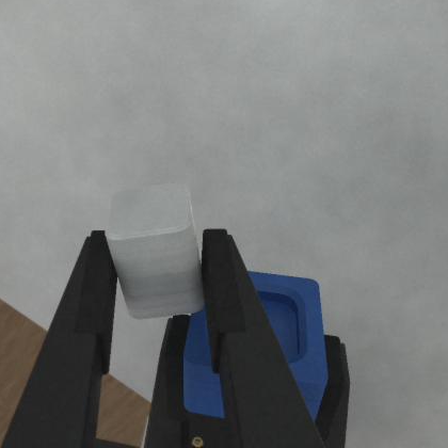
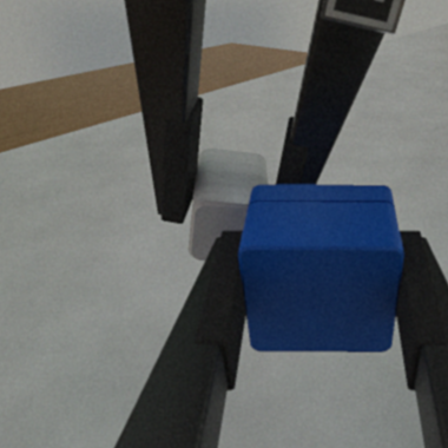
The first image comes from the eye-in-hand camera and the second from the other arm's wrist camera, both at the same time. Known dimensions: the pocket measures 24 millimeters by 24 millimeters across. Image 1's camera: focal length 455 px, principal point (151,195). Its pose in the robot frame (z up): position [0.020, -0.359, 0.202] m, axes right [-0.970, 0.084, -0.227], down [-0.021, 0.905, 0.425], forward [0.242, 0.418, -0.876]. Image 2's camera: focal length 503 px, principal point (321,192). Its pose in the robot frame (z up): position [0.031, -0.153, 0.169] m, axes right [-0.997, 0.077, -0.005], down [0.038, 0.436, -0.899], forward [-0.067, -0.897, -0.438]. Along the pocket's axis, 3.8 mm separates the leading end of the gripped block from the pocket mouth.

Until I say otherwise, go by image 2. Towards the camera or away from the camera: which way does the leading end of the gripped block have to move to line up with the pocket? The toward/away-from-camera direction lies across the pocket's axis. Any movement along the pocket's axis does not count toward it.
Towards

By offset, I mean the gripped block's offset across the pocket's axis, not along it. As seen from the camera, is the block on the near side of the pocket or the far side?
far
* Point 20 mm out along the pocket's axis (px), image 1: (262,266)
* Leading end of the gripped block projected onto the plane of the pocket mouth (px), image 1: (166,298)

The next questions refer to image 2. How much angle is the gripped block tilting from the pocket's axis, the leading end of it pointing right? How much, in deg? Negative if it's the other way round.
7.9

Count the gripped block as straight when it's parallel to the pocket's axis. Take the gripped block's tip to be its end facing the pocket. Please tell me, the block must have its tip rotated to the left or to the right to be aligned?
To the left.
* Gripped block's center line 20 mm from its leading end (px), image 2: (230,195)
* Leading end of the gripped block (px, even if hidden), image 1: (166,289)

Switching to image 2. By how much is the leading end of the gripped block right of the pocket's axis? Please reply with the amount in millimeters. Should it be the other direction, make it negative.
-26

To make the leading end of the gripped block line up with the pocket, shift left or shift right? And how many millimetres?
26 mm right

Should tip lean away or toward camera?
away

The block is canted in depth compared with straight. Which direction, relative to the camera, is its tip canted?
Toward the camera
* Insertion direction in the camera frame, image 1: [0.04, 0.81, 0.58]

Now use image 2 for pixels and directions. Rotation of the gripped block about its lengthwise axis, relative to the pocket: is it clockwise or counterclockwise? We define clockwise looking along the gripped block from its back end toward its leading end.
Counterclockwise
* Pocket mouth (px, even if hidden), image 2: (321,238)

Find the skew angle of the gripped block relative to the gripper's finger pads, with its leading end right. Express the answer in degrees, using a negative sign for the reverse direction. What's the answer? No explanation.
9.1
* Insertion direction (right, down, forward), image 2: [-0.01, 0.58, -0.81]
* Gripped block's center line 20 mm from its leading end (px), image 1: (154,237)
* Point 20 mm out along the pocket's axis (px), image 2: (321,196)
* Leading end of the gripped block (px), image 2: (229,235)
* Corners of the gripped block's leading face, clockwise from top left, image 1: (134,270), (197,262), (203,311), (131,320)
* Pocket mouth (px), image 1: (255,317)
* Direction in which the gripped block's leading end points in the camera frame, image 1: [0.18, 0.82, 0.54]
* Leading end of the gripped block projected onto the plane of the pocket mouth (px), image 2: (227,244)

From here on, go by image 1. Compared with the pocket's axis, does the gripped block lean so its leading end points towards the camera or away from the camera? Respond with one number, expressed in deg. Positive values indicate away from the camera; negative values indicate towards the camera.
-1.1

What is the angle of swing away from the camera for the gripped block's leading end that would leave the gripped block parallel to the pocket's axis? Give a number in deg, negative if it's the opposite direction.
1.1
